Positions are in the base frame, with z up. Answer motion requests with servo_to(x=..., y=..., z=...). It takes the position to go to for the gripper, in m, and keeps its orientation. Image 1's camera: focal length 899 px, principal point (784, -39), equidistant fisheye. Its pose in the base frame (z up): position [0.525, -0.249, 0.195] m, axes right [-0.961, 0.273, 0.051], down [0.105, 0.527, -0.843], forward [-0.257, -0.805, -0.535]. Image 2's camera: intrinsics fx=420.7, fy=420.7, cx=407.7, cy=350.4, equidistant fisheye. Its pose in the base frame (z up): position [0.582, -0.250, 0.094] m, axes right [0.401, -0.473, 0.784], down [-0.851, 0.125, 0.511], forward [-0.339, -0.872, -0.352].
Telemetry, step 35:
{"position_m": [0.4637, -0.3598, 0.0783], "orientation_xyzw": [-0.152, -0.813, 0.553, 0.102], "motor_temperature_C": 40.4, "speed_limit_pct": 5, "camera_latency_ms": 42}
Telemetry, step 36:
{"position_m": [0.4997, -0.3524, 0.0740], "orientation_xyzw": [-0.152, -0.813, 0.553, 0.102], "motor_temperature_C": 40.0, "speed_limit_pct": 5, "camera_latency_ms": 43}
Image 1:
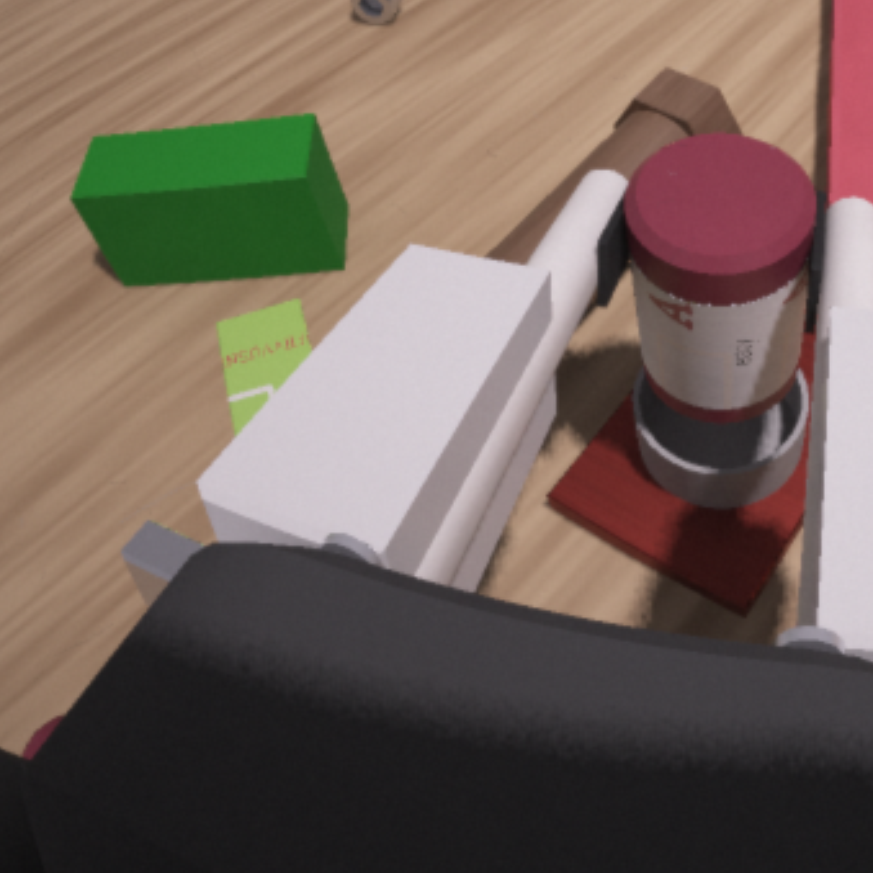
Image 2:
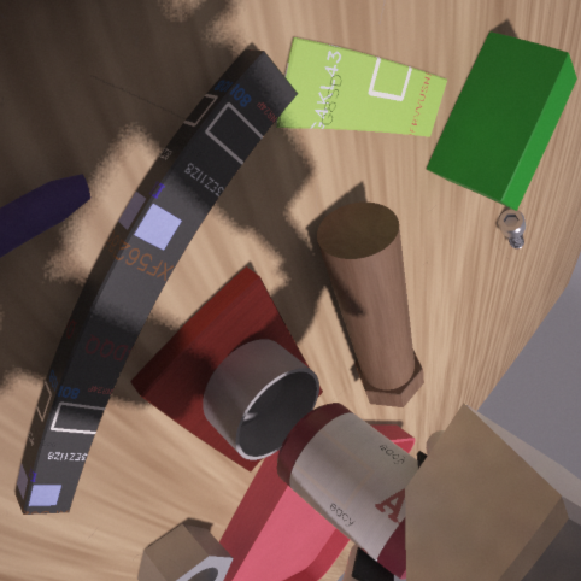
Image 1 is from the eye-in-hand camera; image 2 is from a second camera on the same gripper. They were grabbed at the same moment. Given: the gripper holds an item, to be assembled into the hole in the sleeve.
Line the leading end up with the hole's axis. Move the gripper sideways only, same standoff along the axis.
servo_to(x=0.5001, y=-0.3513, z=0.0740)
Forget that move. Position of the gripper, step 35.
[0.4637, -0.3598, 0.0783]
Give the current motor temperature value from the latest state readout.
40.0 C
